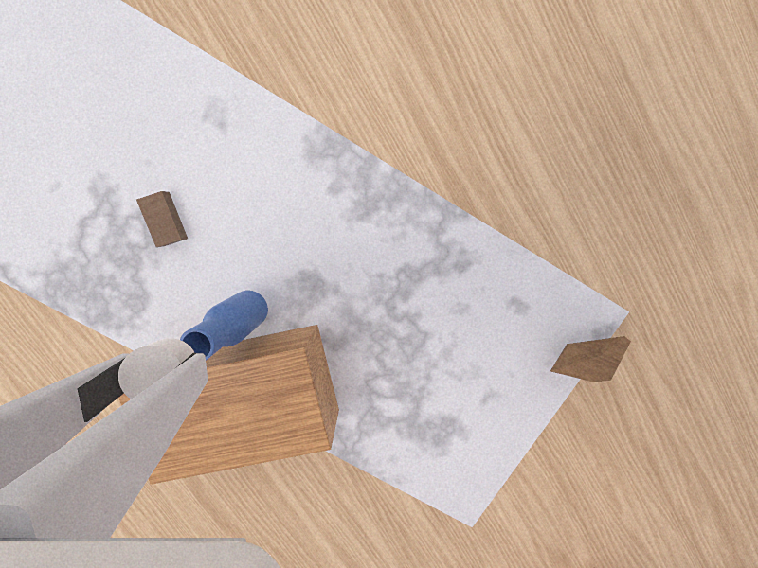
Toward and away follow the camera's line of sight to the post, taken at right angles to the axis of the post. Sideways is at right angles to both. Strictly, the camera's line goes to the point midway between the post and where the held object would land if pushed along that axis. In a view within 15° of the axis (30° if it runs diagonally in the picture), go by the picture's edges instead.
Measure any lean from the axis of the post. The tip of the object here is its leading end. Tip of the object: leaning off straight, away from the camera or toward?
Away
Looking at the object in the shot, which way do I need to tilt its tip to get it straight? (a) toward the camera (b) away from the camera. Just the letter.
a
